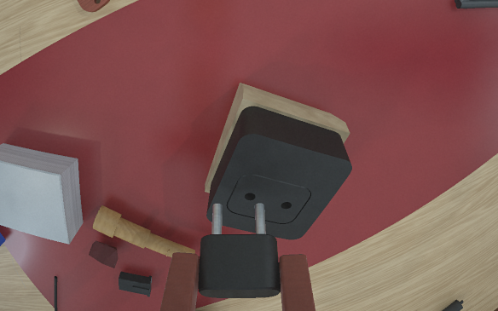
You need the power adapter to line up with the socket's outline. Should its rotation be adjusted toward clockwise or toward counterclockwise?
It should be adjusted toward clockwise.

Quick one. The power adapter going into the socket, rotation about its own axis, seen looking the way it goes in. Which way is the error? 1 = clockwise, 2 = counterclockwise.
2

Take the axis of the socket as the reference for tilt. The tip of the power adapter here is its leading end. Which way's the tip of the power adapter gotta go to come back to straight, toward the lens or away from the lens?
Away

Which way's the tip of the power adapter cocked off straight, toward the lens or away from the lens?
Toward

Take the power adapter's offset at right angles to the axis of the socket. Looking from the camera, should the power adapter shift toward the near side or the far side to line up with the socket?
Far side

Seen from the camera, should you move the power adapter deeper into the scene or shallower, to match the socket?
Deeper

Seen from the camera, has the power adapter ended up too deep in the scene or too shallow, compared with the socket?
Too shallow

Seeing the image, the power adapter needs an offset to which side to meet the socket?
The right

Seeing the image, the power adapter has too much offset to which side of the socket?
The left
